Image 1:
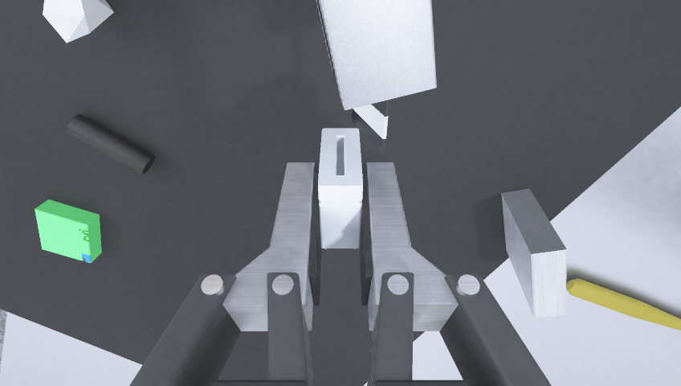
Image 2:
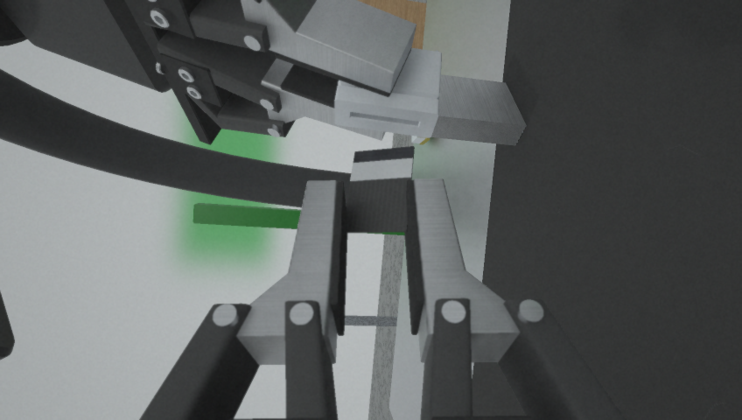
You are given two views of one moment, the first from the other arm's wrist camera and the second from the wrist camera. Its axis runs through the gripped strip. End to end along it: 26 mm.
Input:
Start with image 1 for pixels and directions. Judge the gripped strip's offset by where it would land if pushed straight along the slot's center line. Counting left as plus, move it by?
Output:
7.1 mm
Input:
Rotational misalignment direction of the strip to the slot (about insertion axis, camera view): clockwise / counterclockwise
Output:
counterclockwise
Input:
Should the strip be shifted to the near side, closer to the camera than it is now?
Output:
Yes
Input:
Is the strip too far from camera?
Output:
Yes
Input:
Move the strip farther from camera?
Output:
No
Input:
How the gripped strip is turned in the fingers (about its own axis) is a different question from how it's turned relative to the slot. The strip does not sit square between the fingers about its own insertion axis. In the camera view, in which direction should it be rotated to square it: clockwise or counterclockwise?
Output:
Clockwise
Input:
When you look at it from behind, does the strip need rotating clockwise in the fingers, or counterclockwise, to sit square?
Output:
clockwise
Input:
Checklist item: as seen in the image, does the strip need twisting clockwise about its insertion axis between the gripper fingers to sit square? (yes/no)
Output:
Yes
